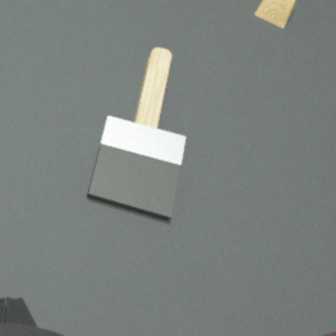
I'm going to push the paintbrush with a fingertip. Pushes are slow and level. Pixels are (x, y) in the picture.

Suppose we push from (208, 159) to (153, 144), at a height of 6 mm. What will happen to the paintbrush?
It slides along with almost no turn.
